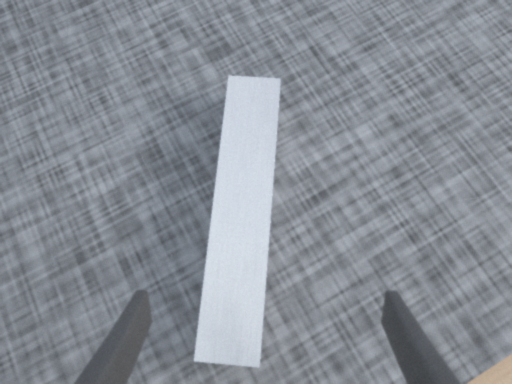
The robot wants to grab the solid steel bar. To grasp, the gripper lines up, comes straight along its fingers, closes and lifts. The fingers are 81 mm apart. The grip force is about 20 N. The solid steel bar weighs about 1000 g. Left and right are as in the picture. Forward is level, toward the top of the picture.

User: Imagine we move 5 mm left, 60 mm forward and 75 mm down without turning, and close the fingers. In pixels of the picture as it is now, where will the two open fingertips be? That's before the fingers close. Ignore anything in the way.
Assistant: (188, 201) and (324, 200)

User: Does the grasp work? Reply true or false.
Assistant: true

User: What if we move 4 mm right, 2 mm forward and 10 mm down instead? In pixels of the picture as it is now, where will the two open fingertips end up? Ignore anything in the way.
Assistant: (168, 301) and (385, 302)

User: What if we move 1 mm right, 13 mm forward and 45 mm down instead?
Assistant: (183, 277) and (353, 277)

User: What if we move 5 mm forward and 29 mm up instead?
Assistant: (121, 287) and (415, 288)
